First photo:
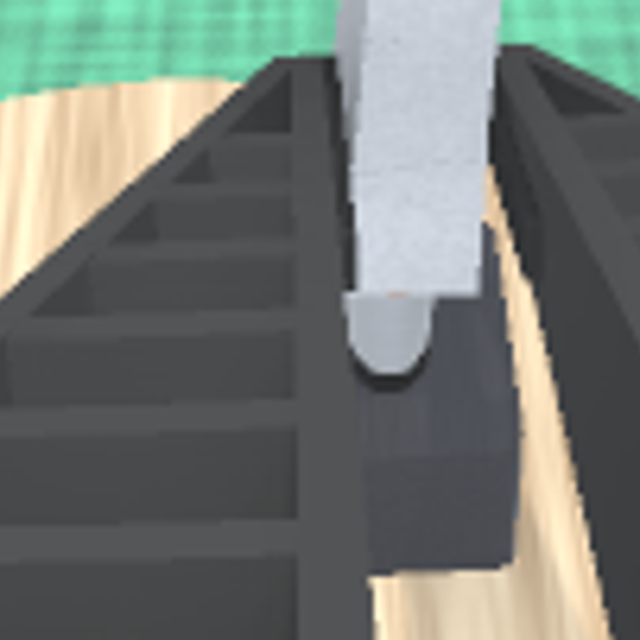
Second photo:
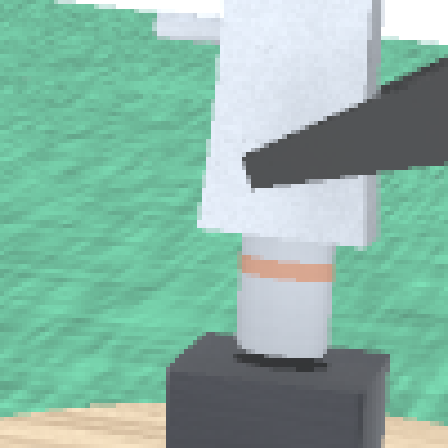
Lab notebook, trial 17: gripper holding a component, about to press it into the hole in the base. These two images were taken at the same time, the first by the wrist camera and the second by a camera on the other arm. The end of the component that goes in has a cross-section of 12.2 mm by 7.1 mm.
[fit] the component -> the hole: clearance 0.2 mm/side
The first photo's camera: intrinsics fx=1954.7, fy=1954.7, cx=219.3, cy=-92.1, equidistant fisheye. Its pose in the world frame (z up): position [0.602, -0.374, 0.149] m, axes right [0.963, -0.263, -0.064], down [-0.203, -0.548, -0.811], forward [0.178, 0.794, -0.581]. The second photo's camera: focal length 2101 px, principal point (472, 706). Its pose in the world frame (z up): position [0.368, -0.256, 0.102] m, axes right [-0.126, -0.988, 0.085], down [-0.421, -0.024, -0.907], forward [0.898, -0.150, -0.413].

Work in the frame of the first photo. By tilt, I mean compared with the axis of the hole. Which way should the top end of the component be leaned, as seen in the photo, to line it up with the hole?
Left

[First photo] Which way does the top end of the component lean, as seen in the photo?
Right

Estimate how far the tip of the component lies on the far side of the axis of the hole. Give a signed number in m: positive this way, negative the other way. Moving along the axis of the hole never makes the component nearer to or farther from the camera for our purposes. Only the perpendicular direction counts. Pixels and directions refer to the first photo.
0.0000

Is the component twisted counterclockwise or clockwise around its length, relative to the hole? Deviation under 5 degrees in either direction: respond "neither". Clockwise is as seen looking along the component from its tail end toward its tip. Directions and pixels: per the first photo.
neither
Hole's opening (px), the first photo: (385, 336)
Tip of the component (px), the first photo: (385, 325)
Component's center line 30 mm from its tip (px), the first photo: (412, 45)
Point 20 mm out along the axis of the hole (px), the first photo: (383, 160)
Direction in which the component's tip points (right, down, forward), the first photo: [-0.01, 0.81, 0.58]
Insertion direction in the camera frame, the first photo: [0.06, 0.81, 0.58]
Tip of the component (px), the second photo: (281, 352)
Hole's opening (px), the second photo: (281, 361)
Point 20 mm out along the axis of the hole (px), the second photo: (288, 208)
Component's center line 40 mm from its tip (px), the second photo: (301, 32)
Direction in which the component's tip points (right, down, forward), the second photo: [-0.09, 0.93, 0.35]
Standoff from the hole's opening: 0.0013 m
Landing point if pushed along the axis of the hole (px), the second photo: (281, 361)
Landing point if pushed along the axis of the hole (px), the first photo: (385, 335)
